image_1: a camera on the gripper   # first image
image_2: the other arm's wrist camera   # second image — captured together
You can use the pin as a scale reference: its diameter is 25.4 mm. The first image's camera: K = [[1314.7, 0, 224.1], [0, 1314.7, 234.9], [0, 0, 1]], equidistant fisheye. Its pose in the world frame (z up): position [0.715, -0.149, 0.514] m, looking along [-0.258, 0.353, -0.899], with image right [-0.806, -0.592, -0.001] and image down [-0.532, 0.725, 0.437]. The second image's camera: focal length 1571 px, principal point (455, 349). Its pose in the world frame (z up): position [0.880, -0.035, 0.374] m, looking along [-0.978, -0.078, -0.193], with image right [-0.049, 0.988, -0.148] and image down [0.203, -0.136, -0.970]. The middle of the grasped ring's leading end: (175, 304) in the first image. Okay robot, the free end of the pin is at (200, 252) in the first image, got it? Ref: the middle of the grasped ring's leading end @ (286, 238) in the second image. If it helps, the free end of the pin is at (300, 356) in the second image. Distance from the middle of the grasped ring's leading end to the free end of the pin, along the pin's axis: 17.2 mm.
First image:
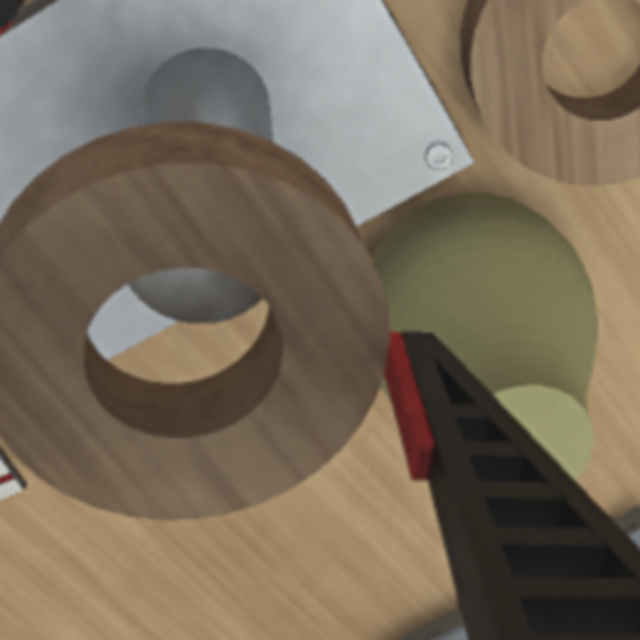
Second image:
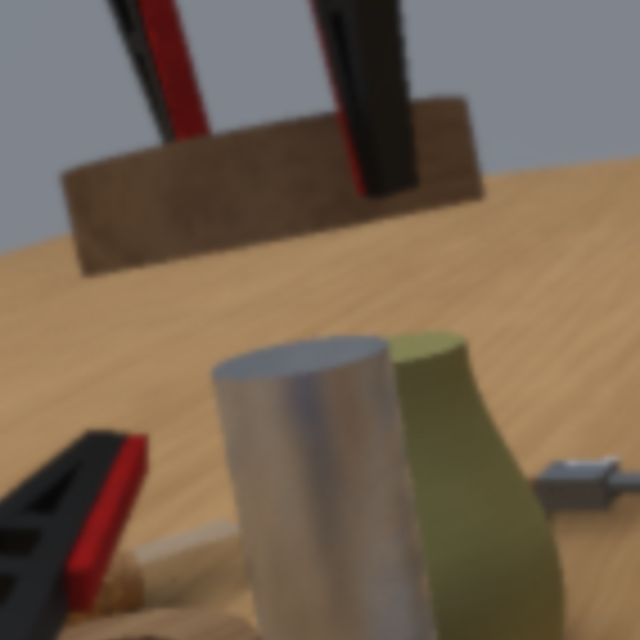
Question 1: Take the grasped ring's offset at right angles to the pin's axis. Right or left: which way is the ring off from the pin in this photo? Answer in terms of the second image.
It's off to the right.
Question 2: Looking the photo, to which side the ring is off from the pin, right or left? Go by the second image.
Right
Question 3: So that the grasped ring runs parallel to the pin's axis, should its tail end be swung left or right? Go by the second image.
right
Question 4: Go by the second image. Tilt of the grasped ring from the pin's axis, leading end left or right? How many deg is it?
right, 2°
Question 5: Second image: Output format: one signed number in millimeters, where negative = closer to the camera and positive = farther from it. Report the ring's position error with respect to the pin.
-3.1
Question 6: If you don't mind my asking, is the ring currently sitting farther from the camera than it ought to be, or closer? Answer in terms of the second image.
closer
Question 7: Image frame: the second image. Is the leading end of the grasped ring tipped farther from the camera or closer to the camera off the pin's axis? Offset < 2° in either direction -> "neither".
closer
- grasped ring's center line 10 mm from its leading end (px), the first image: (181, 340)
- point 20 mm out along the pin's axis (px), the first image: (198, 316)
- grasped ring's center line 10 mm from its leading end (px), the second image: (272, 166)
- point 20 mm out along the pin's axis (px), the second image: (275, 217)
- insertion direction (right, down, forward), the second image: [0.15, 0.97, 0.19]
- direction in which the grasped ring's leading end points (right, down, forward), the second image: [0.19, 0.98, 0.10]
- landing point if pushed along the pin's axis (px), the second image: (307, 359)
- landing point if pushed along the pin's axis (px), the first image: (179, 249)
